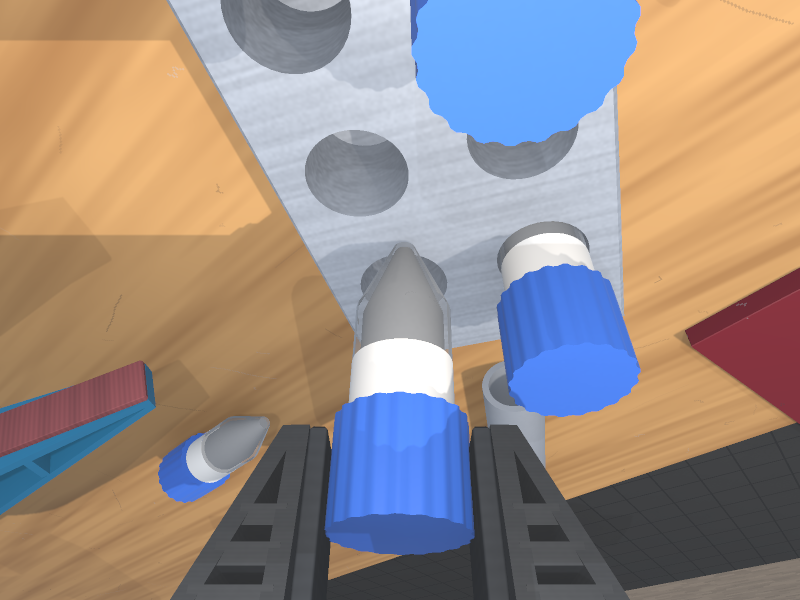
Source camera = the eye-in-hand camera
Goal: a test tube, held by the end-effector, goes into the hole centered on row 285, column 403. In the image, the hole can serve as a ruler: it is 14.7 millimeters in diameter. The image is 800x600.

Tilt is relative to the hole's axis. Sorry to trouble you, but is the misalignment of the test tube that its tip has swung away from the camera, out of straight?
No
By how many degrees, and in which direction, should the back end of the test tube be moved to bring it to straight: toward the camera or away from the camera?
6°, toward the camera
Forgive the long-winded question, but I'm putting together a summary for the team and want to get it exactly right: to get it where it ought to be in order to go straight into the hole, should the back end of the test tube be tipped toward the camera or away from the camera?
Toward
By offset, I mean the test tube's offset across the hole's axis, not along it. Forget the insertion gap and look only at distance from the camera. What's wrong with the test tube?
Too close to the camera.
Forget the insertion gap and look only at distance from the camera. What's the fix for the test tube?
Move it away from the camera.
